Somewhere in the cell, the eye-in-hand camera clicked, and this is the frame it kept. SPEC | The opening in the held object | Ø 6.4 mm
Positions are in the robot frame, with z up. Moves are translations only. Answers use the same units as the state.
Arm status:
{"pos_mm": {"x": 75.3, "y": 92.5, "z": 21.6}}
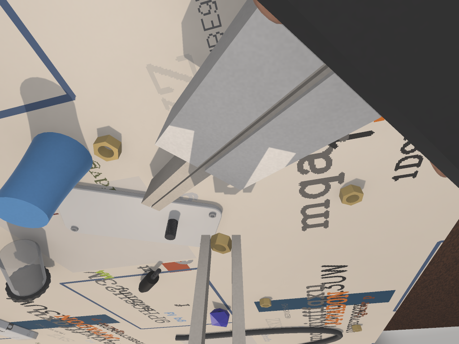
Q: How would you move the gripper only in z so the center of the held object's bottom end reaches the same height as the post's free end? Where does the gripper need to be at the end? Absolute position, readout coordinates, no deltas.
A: {"x": 75.3, "y": 92.5, "z": 15.3}
